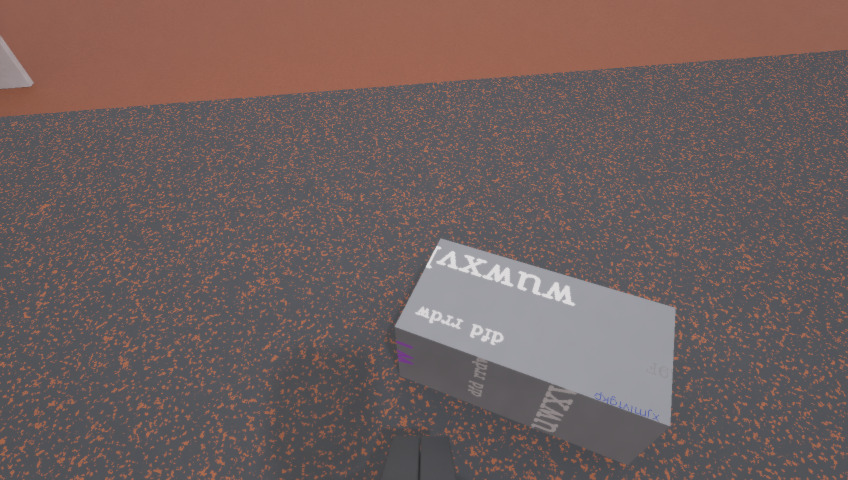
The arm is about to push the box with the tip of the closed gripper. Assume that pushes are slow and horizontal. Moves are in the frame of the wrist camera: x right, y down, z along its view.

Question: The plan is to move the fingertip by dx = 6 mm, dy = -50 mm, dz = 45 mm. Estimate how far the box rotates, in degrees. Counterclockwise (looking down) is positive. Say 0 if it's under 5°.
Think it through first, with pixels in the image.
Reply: The push goes from (420, 456) to (437, 269).
In the image, it goes mostly up.
The center of mass is at (528, 344). Projected to the push's height, it's at (530, 336).
The push's line passes left of the center of mass.
Pushing up, left of the center of mass, turns it clockwise.
Answer: -41
